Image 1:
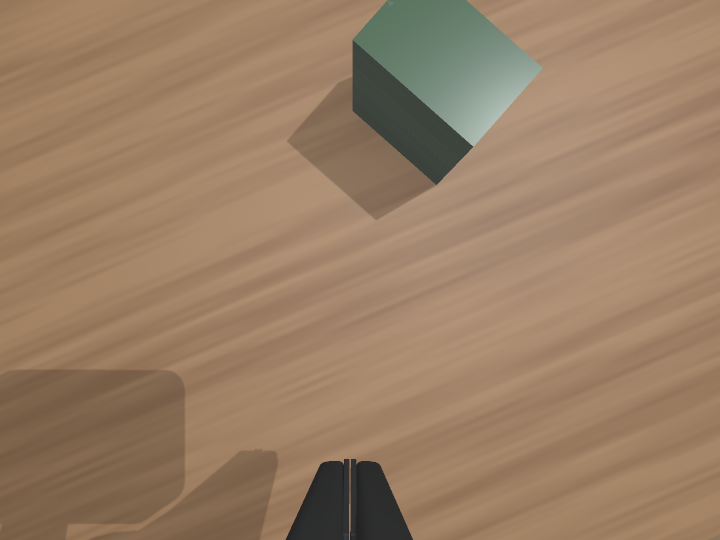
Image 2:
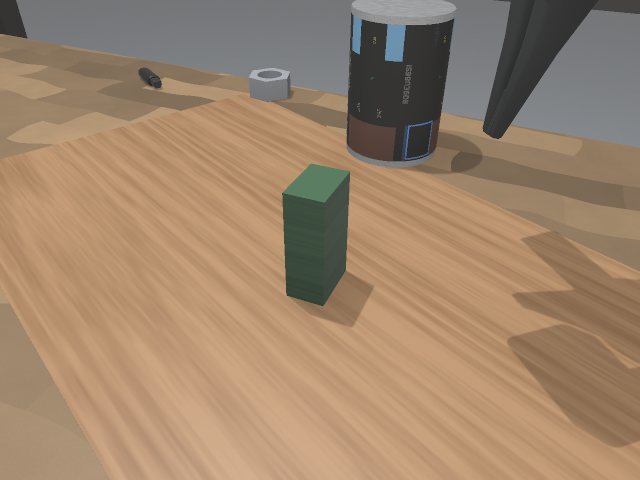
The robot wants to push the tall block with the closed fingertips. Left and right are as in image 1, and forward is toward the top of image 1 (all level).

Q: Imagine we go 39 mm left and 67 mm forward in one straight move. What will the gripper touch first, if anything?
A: Nothing
